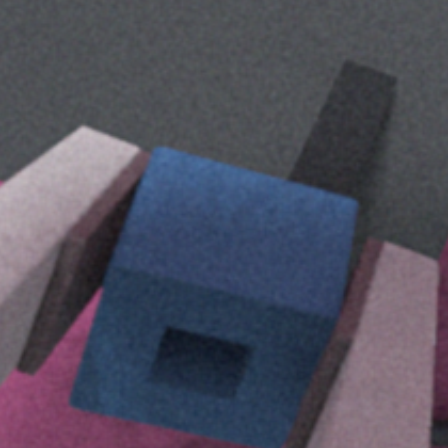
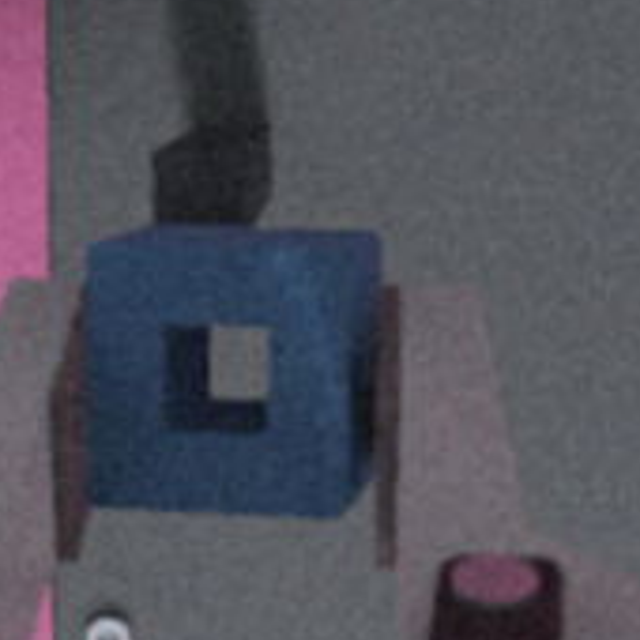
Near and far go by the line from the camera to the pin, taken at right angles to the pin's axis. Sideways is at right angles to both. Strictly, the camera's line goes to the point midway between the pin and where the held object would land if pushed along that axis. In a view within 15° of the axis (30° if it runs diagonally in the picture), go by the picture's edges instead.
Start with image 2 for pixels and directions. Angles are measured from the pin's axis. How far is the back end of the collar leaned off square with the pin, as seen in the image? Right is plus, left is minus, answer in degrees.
-8.5°
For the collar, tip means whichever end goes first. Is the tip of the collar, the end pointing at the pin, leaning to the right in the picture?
Yes
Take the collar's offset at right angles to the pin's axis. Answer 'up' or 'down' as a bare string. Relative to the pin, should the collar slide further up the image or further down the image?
up
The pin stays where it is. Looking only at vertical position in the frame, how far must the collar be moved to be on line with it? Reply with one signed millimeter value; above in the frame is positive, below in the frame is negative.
+11 mm
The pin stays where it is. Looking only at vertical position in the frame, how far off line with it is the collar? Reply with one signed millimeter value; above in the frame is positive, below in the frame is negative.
-11 mm
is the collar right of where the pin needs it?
yes
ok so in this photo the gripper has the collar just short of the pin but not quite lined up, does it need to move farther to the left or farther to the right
farther to the left
